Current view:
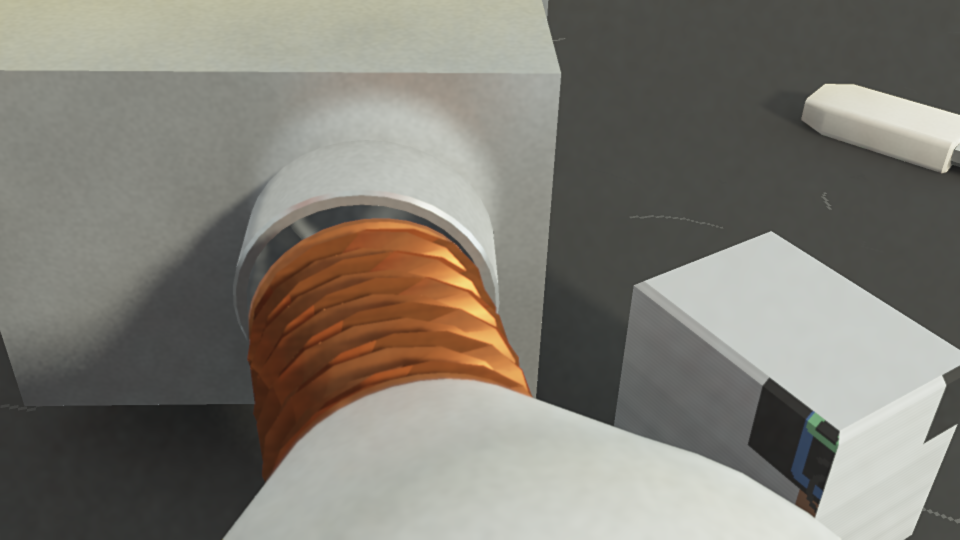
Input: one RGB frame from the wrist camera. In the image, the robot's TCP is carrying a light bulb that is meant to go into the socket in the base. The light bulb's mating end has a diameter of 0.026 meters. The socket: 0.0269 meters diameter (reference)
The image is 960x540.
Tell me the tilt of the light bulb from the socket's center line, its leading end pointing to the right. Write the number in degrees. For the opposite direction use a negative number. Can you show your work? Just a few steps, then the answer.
Leading end at (366, 314)
20 mm back along its center line: (404, 445)
If it were straight, that would be at (355, 448)
The difference has a component of 48.8 px to the right
At about 11.02 px/mm, that's 48.8 / 11.02 = 4.4 mm
Its tail end leans asin(4.4 / 20) = 13° that way, so its leading end points to the left
=> -13
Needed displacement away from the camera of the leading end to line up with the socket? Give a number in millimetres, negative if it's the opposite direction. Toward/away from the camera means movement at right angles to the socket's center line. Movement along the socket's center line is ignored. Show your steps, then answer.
Leading end at (366, 314), socket at (367, 306)
Gap along the axis ≈ 5.1 mm
Pushed straight in, it lands at (368, 285)
Its miss has a component of 20.4 px nearer to the camera
Scale that way ≈ 7.14 px/mm
Offset = 20.4 / 7.14 = 2.9 mm
=> +2.9
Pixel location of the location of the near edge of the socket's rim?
(375, 205)
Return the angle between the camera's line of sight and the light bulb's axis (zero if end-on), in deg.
39°
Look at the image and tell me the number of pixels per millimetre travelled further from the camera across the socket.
7.0
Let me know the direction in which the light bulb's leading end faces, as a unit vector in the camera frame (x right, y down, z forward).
[-0.26, -0.57, 0.78]
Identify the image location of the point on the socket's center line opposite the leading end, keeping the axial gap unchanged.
(364, 334)
